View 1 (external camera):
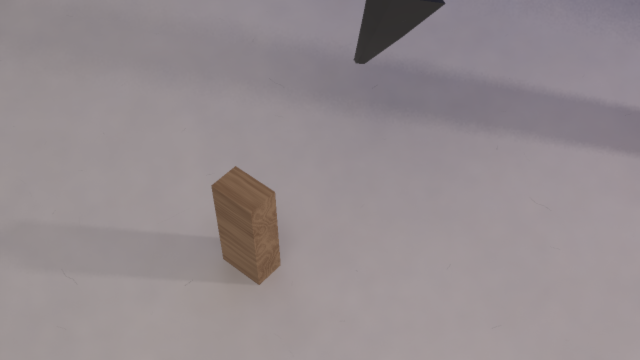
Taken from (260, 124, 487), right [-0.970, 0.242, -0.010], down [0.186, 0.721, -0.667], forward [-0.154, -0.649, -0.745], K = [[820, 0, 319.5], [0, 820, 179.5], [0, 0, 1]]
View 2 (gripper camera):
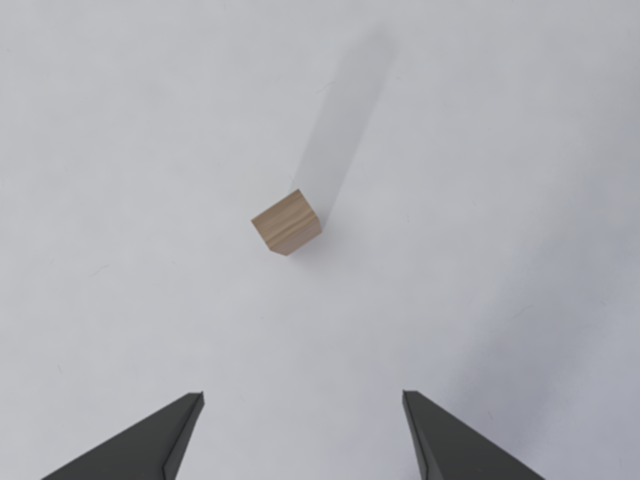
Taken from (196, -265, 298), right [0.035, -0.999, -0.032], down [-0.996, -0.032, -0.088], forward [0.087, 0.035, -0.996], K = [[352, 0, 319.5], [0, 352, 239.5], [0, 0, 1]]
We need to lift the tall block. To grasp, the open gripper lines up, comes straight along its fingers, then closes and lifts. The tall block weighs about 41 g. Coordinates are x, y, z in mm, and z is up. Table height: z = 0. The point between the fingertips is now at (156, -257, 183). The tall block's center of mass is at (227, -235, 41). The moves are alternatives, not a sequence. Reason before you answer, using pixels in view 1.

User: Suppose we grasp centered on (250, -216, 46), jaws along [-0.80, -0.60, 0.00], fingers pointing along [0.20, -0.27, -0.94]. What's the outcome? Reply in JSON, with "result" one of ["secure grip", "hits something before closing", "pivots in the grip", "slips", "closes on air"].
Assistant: Open fingertips: (184, 279) and (250, 221)
Their height above the table: 46 mm
Way in: a finger hits the tall block at (263, 198).
Answer: {"result": "hits something before closing"}

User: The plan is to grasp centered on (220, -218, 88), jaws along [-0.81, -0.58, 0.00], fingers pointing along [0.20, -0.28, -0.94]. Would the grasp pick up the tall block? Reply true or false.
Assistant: Open fingertips: (223, 228) and (290, 170)
Their height above the table: 88 mm
Way in: clear.
Between the pads: nothing. They close 6 mm short of it.
Answer: false
